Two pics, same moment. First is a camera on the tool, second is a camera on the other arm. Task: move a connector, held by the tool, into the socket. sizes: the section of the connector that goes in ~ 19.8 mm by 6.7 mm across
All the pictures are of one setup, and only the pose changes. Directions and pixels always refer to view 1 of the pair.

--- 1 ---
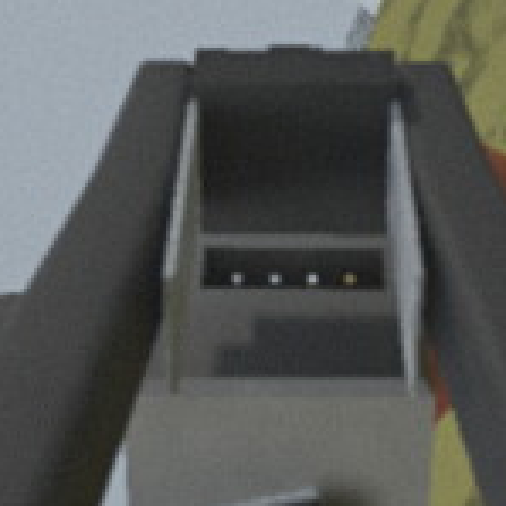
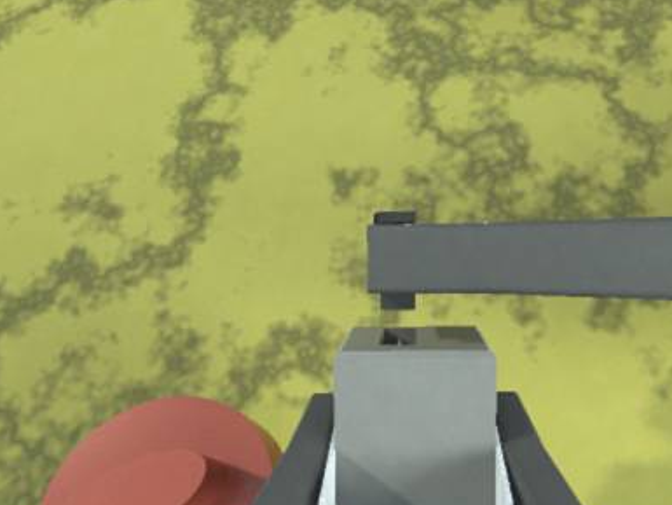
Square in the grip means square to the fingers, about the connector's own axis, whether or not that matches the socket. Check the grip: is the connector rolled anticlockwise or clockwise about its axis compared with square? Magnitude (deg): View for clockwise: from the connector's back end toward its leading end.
0 deg
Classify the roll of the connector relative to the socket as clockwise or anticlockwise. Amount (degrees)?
0 deg
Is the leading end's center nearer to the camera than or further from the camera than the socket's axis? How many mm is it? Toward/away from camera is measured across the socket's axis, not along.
0.0 mm
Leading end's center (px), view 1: (293, 217)

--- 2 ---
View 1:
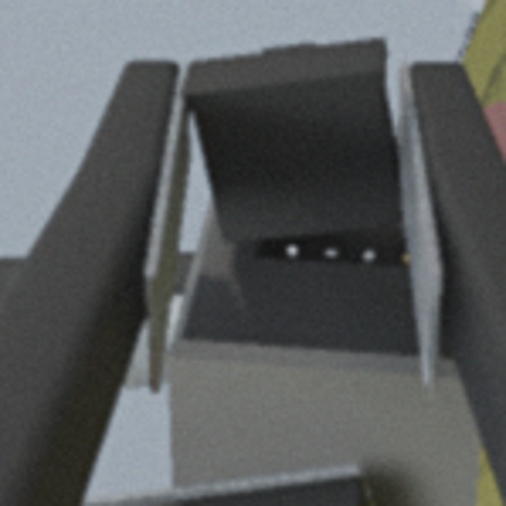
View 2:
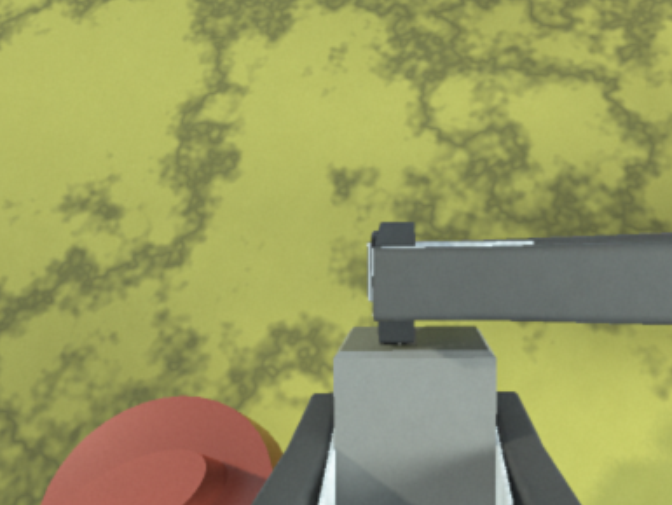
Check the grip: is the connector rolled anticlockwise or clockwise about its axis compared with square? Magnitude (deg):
6 deg clockwise
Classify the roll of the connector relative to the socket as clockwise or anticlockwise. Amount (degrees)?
0 deg
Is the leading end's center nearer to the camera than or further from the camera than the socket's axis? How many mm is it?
0.4 mm further
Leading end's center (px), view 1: (316, 216)

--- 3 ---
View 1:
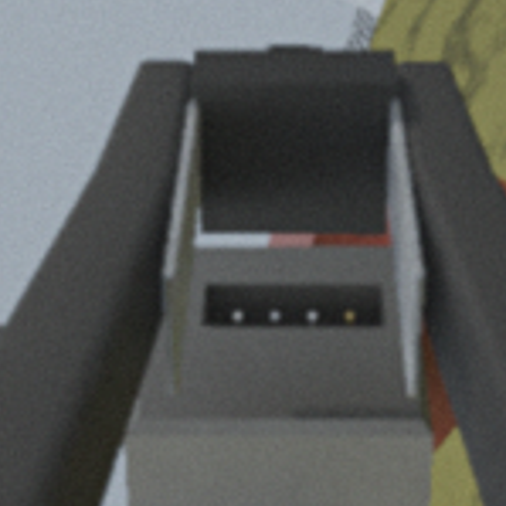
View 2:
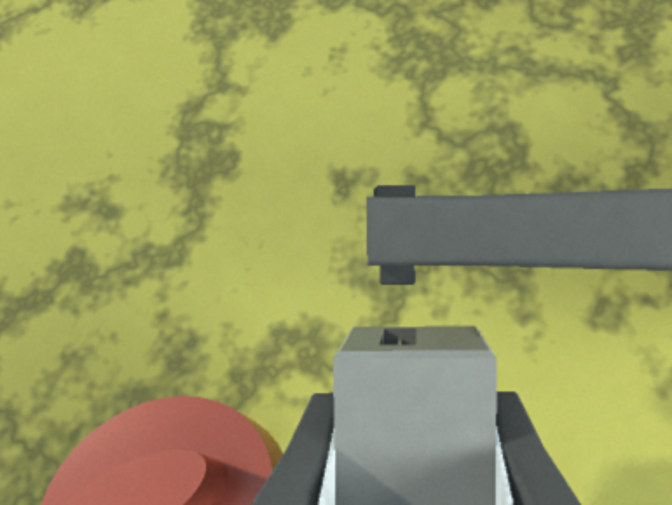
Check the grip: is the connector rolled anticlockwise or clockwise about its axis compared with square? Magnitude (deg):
0 deg
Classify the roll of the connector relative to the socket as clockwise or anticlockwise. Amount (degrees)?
0 deg
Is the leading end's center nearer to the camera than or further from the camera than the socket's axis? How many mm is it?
0.0 mm
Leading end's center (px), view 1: (294, 217)

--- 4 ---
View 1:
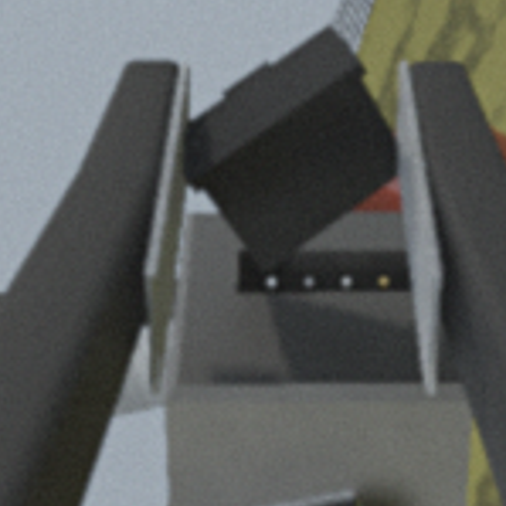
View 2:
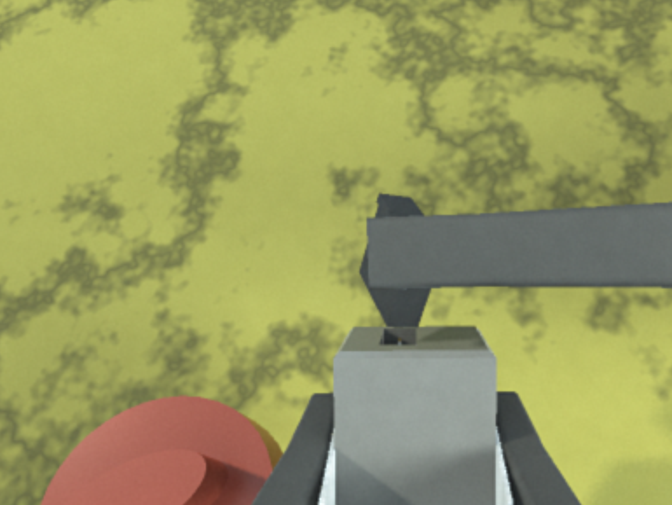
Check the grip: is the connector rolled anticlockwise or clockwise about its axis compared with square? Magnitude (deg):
27 deg anticlockwise
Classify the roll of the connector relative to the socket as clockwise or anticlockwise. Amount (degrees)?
23 deg anticlockwise
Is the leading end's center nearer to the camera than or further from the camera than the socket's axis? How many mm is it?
2.5 mm further
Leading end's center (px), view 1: (326, 201)
